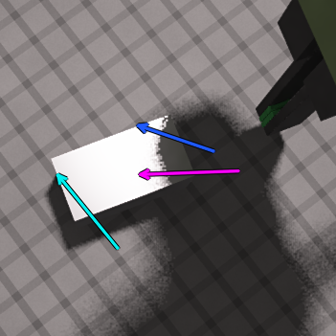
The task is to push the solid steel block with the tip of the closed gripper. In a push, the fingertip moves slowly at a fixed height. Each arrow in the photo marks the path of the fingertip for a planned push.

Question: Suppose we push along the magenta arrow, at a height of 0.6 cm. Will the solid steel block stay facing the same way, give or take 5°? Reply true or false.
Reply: true
